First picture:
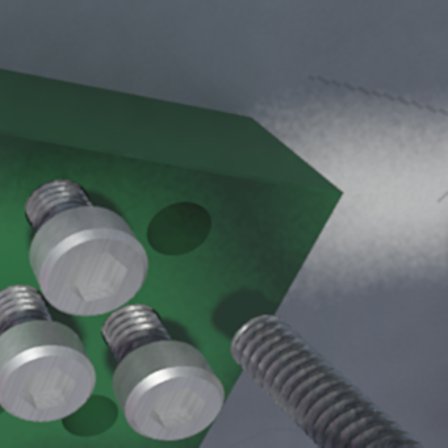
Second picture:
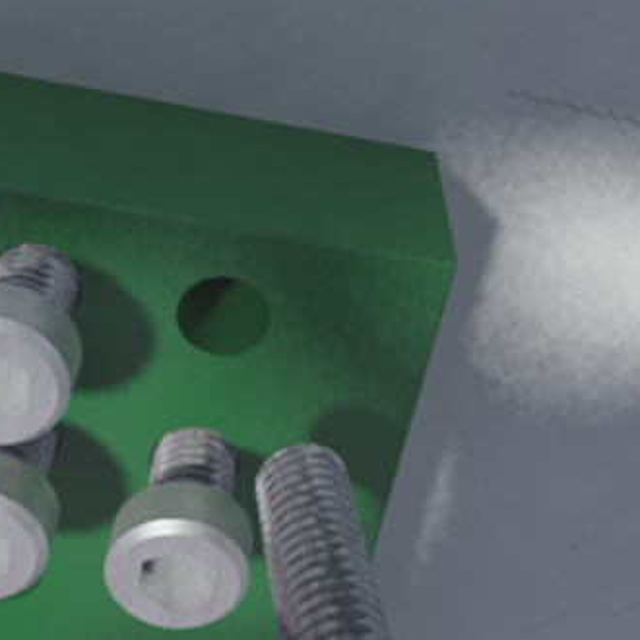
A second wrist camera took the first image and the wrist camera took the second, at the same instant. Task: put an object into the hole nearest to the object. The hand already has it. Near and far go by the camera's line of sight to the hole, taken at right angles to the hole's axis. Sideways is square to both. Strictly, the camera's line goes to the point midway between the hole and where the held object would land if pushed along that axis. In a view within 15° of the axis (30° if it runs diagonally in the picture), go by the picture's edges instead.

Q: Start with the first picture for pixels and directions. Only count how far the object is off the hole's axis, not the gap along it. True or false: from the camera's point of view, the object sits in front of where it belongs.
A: False
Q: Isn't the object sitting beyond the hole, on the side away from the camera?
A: Yes
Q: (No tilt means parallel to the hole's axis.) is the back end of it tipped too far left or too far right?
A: right
